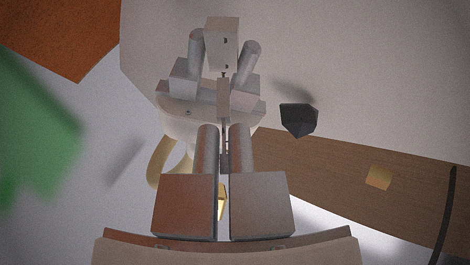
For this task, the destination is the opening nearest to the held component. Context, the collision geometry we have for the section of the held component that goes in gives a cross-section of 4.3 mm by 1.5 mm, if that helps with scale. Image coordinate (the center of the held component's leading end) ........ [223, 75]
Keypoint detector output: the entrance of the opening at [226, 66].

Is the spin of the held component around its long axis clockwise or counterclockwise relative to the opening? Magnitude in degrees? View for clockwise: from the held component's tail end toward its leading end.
Can't tell exactly from this view: somewhere between 6° clockwise and 49° counterclockwise. A closer look or another angle would help.
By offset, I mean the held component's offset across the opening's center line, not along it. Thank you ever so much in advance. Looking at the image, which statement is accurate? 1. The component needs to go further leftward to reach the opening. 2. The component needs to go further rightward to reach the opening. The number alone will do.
2
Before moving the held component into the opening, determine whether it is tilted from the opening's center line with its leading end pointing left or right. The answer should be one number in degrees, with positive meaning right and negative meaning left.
-7
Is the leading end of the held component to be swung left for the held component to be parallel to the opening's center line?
No
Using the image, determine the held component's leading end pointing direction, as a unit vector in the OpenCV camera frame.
[-0.03, -0.95, 0.32]
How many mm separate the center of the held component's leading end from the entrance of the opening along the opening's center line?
7.7 mm
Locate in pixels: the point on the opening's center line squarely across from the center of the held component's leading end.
[225, 75]
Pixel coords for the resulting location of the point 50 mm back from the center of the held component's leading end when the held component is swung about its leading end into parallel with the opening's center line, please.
[212, 151]
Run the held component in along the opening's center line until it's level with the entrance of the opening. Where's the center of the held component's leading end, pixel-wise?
[224, 66]
